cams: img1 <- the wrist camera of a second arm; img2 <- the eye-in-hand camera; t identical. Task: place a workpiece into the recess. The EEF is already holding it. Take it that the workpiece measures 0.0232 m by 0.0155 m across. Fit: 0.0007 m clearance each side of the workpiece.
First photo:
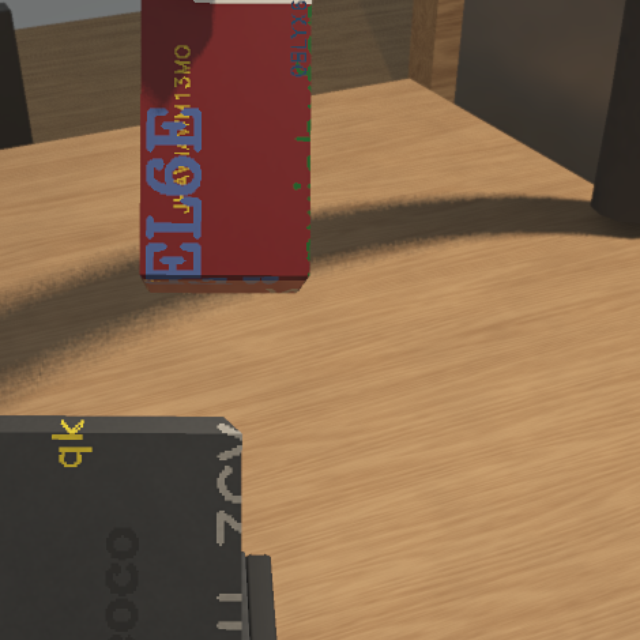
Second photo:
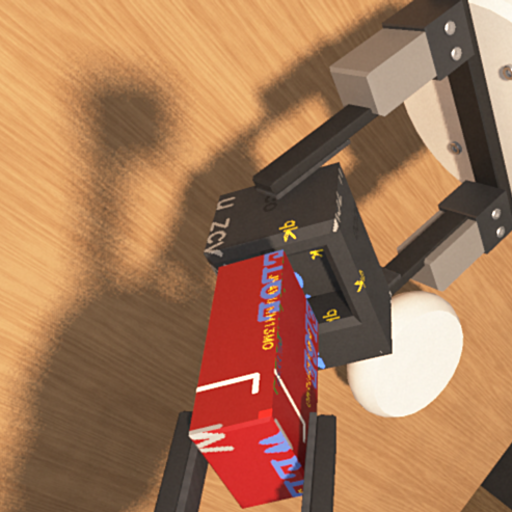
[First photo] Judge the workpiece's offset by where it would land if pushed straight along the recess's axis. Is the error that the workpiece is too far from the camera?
Yes

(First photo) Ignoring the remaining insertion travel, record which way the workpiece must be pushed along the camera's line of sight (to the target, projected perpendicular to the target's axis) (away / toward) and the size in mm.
Toward, 1 mm

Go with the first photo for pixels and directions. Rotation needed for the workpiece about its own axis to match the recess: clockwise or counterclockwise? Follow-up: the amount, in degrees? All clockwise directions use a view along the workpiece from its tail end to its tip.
Counterclockwise, 1 deg

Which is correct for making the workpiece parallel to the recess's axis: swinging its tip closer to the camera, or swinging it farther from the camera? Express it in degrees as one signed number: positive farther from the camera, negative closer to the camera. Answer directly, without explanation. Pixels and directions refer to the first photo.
-3

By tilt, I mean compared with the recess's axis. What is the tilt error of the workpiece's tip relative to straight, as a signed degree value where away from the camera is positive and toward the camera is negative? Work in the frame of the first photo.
+3°

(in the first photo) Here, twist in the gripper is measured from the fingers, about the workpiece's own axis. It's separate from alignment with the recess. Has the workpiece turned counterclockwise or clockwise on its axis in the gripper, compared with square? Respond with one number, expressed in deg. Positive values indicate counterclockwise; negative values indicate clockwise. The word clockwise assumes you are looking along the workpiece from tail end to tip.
18

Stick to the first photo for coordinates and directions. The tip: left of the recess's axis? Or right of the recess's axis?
Right

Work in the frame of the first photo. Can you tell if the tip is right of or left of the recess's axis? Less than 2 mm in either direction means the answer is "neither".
Right
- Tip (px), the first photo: (223, 287)
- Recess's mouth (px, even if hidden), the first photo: (97, 420)
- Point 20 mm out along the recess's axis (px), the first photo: (99, 280)
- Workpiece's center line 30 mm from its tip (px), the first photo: (225, 79)
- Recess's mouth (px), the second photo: (308, 295)
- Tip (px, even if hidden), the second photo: (270, 294)
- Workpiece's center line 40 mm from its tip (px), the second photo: (258, 426)
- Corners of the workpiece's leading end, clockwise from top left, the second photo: (222, 267), (282, 250), (315, 320), (260, 335)
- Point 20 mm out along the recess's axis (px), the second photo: (302, 347)
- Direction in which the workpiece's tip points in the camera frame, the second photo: [-0.05, -0.65, 0.75]
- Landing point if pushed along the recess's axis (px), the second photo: (278, 245)
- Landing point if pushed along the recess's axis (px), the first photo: (223, 421)

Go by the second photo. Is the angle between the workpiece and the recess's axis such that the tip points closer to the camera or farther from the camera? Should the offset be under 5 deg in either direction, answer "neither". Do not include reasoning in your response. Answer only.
neither
